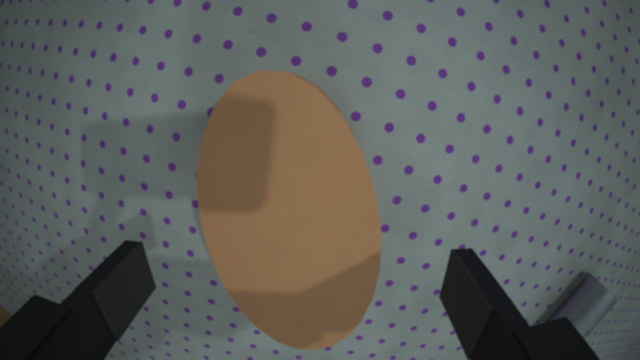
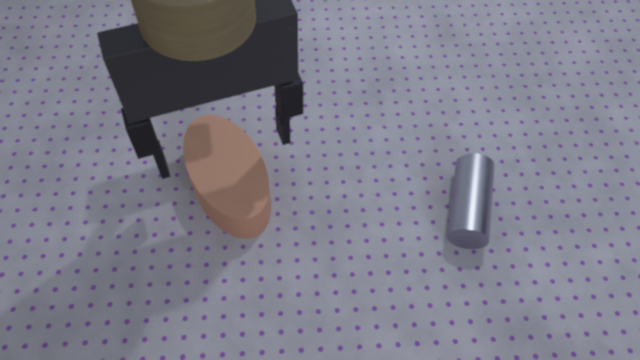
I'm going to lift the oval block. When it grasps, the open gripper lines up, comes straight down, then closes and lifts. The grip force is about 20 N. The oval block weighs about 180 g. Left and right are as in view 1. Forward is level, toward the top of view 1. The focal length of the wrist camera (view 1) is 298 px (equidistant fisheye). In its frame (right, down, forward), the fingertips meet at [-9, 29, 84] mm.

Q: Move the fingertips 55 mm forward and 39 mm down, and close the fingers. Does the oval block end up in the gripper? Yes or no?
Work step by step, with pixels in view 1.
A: Open fingertips: [177, 88] and [424, 85]
Their height above the table: 15 mm
Way in: clear.
The fingers overlap it by 21 mm from their tips.
They meet a corner or a slope.
That's too steep for friction to hold.
Answer: No

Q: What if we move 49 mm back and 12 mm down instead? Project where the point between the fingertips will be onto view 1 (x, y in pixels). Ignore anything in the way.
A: [299, 350]

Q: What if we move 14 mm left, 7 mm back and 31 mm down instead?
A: [262, 243]

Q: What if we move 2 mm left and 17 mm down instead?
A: [290, 247]

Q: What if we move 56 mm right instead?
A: [467, 271]

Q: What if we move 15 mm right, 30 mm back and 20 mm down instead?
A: [335, 306]

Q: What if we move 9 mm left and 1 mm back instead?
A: [259, 279]

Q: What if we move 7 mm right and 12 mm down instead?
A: [314, 256]
